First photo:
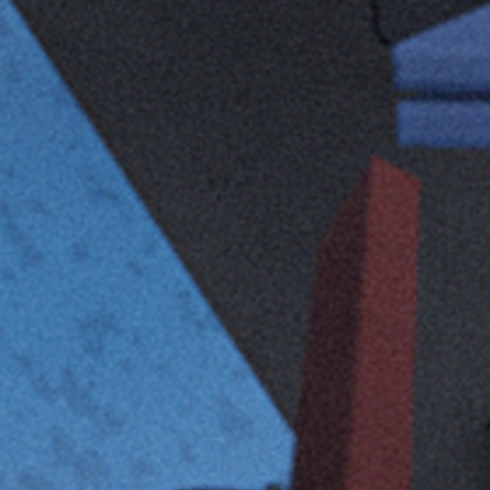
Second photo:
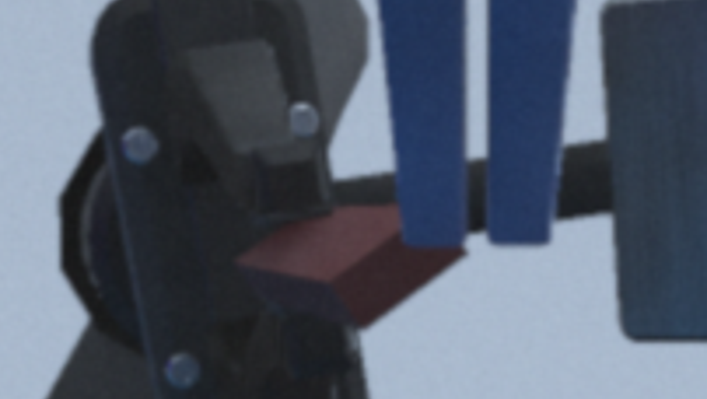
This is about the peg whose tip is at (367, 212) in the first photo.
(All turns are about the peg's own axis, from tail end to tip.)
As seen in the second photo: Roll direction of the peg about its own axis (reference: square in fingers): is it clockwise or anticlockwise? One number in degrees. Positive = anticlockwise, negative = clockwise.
26
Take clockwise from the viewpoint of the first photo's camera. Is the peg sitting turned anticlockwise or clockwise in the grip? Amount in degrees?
clockwise, 26 degrees
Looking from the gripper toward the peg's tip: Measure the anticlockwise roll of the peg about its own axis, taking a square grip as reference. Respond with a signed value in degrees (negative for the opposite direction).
-26
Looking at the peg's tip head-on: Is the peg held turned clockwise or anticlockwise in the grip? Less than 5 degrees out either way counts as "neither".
anticlockwise
